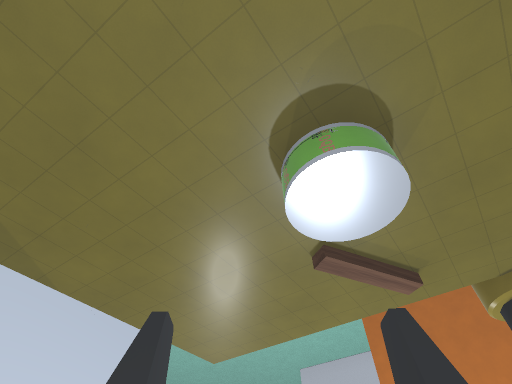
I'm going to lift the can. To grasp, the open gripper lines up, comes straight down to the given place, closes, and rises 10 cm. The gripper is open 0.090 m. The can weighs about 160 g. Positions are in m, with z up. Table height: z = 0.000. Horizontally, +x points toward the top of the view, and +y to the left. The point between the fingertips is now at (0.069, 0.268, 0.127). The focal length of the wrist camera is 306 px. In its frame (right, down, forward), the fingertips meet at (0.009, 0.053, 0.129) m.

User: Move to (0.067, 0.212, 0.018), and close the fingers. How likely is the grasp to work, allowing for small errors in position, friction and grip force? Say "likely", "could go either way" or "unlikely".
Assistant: likely

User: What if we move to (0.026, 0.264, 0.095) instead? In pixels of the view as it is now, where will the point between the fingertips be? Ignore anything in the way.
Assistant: (276, 300)

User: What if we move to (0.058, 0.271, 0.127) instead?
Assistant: (268, 329)

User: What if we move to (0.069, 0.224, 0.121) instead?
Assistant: (376, 301)

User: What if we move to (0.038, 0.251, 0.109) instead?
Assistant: (304, 313)

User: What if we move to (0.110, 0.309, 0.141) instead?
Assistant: (150, 299)

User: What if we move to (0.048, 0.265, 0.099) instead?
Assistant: (277, 285)
